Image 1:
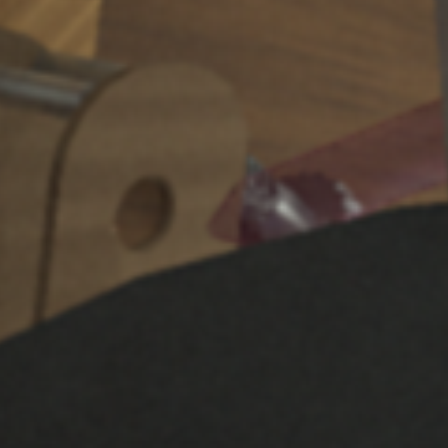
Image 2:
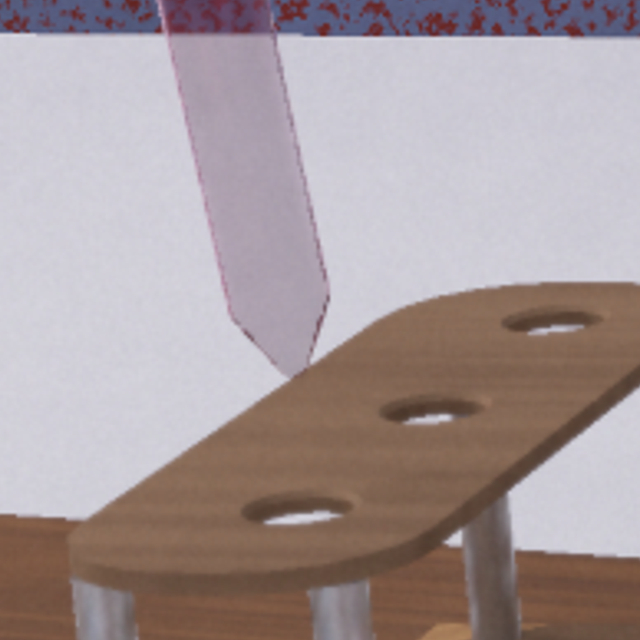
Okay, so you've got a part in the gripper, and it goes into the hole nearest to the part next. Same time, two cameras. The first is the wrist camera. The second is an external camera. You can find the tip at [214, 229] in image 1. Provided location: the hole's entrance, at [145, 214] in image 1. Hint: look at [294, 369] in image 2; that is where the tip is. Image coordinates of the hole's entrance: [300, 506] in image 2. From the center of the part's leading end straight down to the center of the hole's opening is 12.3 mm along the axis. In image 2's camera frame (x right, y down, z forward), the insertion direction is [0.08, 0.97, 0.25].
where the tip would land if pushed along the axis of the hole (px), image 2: [309, 508]

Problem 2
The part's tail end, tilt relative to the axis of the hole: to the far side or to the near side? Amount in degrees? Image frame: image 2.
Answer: near side, 27°

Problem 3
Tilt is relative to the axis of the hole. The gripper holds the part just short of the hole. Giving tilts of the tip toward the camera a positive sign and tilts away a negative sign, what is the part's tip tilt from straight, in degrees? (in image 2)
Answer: -27°

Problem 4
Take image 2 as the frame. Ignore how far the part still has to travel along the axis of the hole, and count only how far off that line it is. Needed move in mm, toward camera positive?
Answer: -1 mm
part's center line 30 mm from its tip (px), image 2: [234, 98]
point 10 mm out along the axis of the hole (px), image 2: [289, 393]

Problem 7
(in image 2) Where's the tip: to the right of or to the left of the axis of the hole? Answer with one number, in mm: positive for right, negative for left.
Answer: 1
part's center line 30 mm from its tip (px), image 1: [388, 161]
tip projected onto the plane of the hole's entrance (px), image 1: [140, 210]
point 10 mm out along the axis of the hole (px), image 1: [205, 230]

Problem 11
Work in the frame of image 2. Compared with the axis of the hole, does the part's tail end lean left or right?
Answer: left

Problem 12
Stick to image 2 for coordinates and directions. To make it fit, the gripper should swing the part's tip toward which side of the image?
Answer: Left

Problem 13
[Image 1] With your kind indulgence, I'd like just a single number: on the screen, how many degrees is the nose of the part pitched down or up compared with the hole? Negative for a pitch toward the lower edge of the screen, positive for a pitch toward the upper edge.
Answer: -24°

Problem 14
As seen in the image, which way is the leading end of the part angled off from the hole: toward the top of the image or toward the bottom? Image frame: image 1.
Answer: bottom
